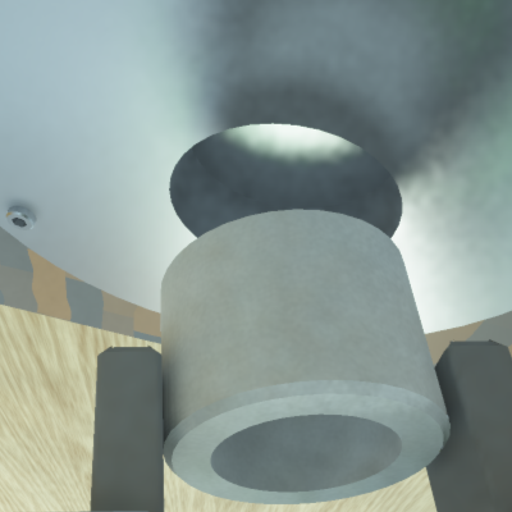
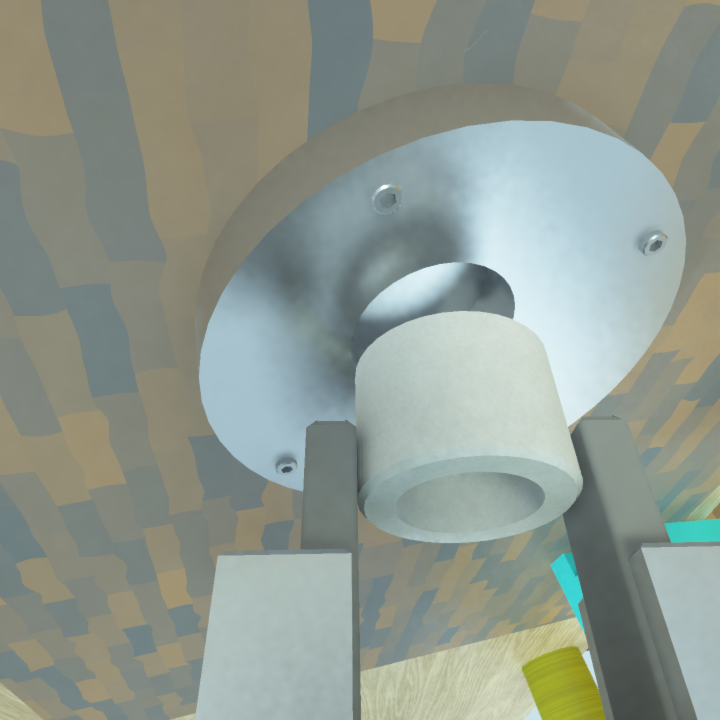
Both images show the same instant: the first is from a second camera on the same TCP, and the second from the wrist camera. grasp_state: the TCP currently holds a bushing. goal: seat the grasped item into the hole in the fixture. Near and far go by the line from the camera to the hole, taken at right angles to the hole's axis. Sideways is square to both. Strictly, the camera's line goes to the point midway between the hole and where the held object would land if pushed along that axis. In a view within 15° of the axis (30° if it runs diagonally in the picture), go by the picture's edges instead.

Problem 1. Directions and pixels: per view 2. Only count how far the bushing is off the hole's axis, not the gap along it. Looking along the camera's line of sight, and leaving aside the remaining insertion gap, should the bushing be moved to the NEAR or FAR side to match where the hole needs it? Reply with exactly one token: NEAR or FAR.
FAR

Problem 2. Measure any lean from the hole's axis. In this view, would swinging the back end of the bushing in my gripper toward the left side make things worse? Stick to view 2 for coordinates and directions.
Yes

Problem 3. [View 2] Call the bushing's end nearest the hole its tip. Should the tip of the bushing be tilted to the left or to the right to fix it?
The tip should be tilted to the left.

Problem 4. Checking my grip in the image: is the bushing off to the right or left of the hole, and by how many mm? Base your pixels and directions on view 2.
Left, 1.0 mm
